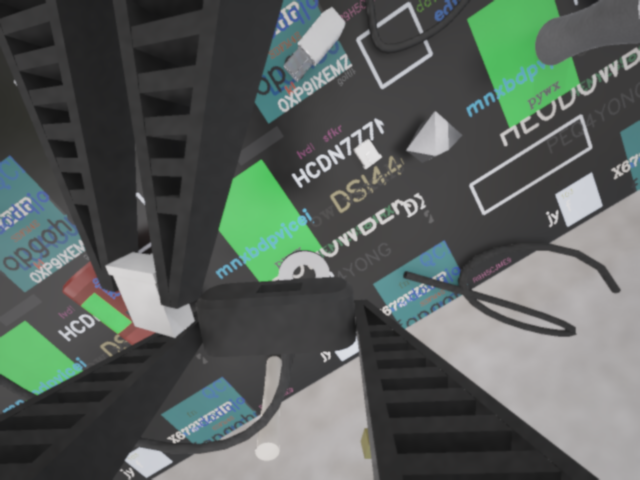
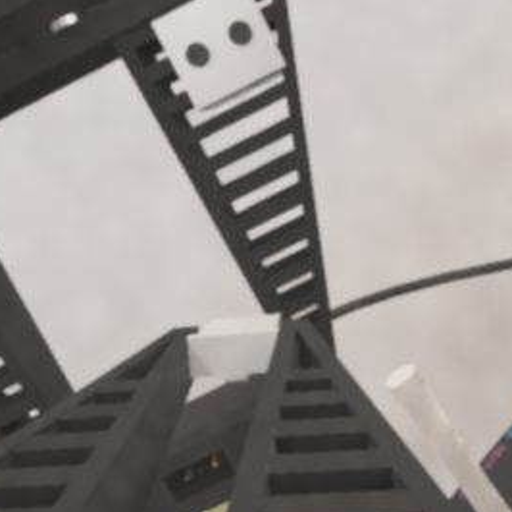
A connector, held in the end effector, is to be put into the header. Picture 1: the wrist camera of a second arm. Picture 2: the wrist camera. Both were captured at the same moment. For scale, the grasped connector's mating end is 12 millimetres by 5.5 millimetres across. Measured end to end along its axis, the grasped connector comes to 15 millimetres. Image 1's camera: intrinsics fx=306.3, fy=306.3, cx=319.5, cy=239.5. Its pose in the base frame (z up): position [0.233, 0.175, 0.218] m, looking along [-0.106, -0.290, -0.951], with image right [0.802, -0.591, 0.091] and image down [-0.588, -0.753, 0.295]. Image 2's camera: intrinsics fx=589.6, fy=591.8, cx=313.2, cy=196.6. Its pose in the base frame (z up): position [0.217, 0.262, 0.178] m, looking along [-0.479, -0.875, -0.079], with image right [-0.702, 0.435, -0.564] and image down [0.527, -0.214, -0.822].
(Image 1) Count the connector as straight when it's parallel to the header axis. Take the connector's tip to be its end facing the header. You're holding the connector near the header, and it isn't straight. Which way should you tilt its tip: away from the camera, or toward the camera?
toward
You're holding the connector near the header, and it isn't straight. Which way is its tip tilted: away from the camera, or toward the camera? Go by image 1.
away
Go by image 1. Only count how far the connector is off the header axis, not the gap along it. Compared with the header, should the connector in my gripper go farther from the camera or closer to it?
It should go farther from the camera.
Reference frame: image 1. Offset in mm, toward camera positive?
11.4 mm
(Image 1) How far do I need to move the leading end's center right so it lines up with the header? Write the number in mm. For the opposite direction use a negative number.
28.0
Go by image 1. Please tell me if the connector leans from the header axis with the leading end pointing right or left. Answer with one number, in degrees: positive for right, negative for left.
4
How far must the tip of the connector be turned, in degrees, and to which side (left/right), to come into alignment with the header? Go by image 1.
4 degrees, left
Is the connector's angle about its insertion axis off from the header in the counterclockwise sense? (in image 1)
No.
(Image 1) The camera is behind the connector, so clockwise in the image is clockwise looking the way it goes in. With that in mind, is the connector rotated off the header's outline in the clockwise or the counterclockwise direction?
It's rotated off in the clockwise direction.
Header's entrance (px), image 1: (279, 287)
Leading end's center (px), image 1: (165, 324)
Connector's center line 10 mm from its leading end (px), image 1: (150, 285)
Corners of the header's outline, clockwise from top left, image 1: (260, 285), (302, 282), (300, 290), (255, 293)
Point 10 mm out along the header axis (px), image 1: (275, 253)
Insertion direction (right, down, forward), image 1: [0.09, 0.97, 0.23]
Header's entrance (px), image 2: (199, 476)
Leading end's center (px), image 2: (248, 331)
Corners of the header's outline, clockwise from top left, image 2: (162, 478), (221, 448), (236, 474), (177, 503)
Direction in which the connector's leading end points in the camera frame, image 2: [0.04, 0.01, 1.00]
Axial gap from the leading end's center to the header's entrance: 1.6 mm
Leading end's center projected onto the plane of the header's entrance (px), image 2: (249, 328)
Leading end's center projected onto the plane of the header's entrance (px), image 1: (166, 330)
